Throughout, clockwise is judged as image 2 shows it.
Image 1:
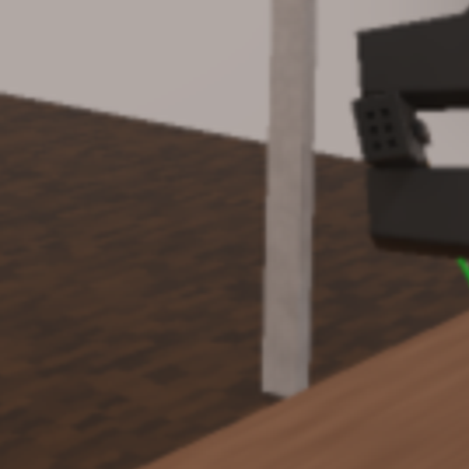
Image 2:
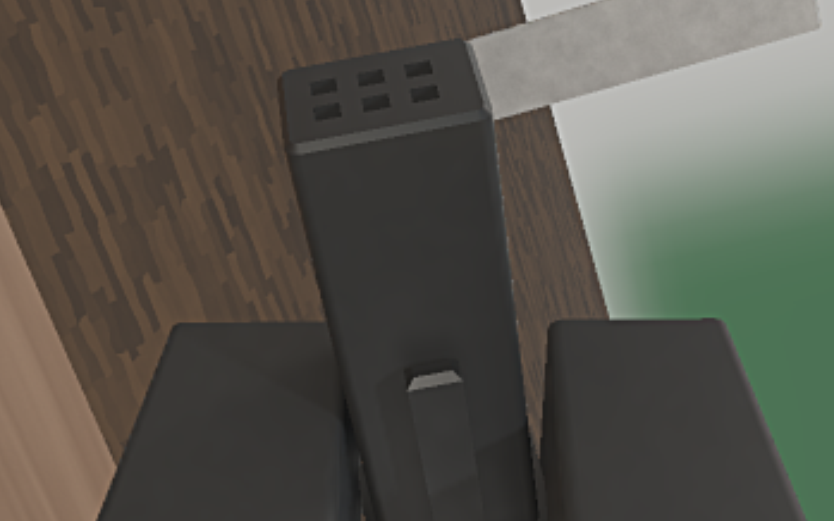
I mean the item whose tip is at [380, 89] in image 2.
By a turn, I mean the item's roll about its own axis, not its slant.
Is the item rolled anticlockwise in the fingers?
Yes
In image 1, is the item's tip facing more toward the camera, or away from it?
Toward
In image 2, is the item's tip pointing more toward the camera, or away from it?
Toward
